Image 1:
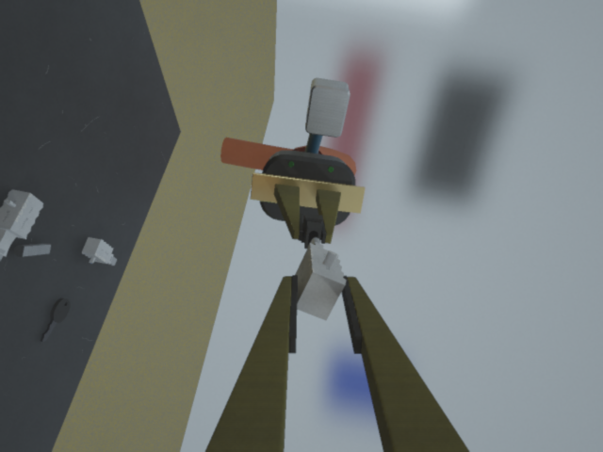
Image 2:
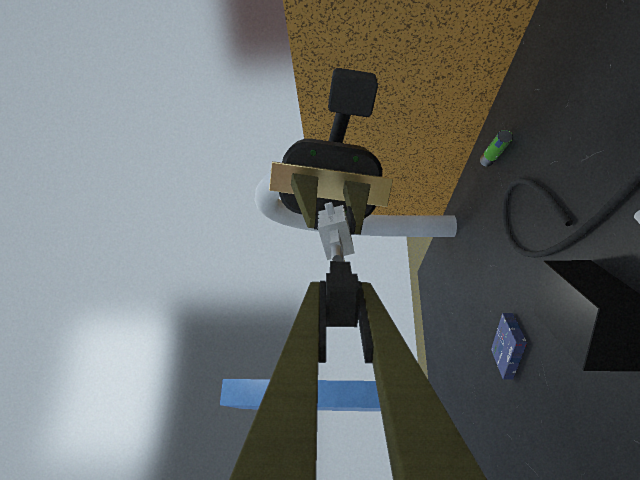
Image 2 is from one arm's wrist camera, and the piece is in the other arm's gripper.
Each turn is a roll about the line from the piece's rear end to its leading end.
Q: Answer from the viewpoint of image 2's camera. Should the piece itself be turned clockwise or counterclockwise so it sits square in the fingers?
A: Clockwise
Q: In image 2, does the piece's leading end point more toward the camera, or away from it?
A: Toward
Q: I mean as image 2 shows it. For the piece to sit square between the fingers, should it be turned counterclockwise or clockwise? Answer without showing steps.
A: Clockwise
